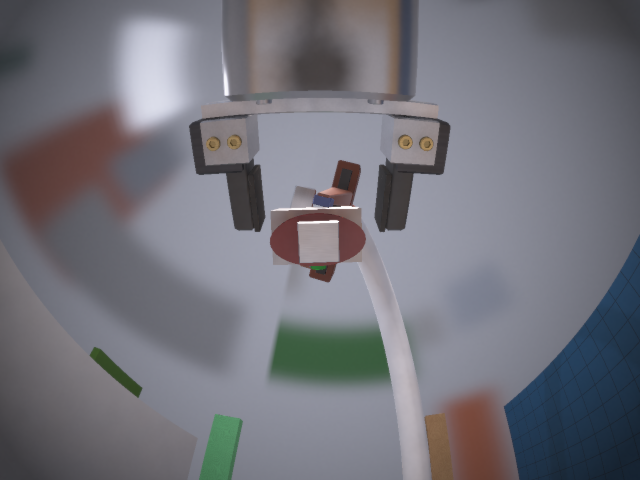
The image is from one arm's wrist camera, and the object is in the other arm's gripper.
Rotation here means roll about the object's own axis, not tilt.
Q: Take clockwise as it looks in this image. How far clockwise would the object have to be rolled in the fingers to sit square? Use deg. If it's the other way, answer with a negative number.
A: 15.7
